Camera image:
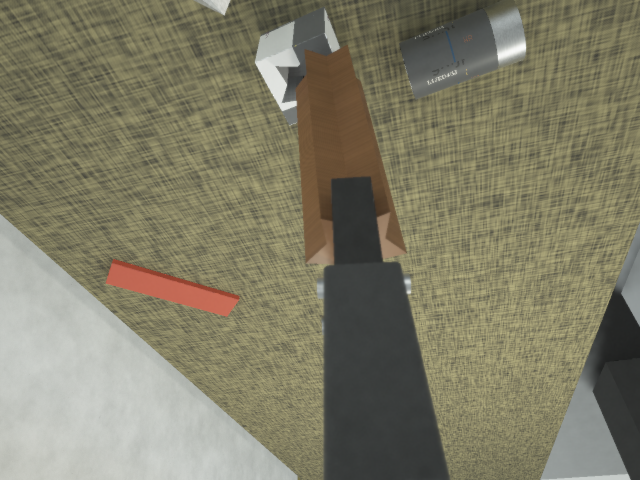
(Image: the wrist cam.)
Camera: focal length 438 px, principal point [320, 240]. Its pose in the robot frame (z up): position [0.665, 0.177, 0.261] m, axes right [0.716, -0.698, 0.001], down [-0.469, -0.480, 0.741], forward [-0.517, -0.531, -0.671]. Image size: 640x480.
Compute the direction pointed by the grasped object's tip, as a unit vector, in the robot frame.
[-0.06, 0.04, -1.00]
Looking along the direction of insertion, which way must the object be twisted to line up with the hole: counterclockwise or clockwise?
counterclockwise
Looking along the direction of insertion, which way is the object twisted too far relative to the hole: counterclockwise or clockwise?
clockwise
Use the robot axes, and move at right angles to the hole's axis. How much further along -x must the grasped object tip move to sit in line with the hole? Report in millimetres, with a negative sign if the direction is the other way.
14.9
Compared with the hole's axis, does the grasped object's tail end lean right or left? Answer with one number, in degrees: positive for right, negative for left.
4
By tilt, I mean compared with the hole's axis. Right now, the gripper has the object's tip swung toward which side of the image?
Left
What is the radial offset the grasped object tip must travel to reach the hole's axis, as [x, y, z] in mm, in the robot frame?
[-14.9, 1.8, 0.0]
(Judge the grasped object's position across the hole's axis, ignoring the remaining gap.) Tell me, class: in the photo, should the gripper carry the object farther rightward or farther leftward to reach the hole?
It should carry it farther leftward.
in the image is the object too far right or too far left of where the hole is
too far right
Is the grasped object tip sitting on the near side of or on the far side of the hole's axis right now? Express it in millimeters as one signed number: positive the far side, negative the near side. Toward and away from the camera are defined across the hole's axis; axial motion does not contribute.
-9.3
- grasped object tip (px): [327, 75]
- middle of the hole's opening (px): [305, 83]
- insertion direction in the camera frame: [0.00, -0.74, 0.67]
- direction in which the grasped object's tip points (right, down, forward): [-0.07, -0.73, 0.68]
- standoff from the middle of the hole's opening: 8.5 mm
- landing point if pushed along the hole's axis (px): [327, 67]
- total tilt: 4 deg
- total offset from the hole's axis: 15.0 mm
